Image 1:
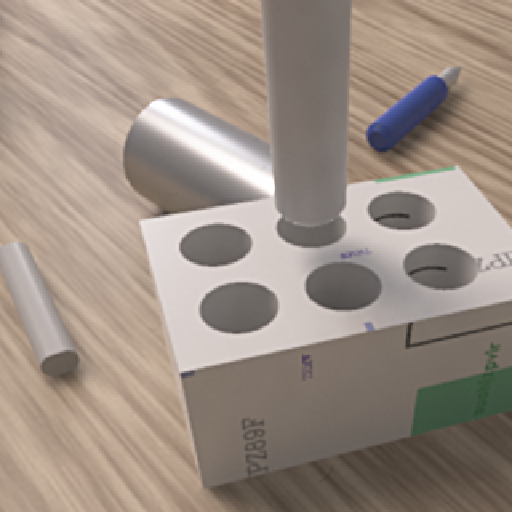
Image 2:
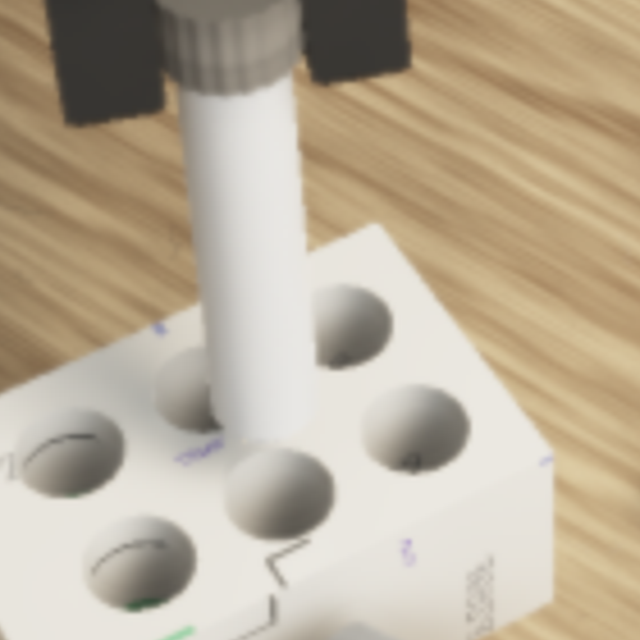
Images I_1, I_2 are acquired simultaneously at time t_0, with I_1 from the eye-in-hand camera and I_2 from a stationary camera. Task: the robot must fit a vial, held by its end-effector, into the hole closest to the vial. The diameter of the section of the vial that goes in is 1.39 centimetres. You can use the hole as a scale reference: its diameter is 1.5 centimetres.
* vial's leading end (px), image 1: (310, 204)
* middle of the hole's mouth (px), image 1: (311, 226)
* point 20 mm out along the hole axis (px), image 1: (310, 138)
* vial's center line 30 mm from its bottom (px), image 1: (307, 54)
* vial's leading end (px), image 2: (265, 406)
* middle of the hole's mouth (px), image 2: (279, 494)
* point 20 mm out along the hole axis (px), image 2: (270, 401)
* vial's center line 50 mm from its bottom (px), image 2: (237, 120)
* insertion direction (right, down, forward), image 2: [0.00, 0.69, 0.72]
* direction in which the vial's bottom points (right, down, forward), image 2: [0.02, 0.76, 0.64]
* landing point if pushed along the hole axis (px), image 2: (270, 452)
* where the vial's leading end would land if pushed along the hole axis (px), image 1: (310, 246)
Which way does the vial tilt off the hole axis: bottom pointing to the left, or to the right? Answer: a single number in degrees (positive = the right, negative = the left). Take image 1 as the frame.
1
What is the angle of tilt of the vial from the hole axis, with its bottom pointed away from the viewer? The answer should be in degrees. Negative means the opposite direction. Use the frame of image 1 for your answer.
6
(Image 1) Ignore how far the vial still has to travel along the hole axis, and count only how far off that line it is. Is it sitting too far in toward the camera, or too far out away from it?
Too far in toward the camera
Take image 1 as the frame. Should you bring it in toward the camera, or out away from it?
Out away from it
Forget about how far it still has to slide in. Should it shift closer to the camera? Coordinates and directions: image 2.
Yes
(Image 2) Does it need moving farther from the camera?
No.
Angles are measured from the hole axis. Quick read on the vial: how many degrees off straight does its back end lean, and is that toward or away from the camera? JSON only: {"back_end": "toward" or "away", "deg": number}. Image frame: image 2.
{"back_end": "away", "deg": 6}
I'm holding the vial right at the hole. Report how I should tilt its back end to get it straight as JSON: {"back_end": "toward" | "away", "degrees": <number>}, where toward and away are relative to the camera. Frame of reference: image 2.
{"back_end": "toward", "degrees": 6}
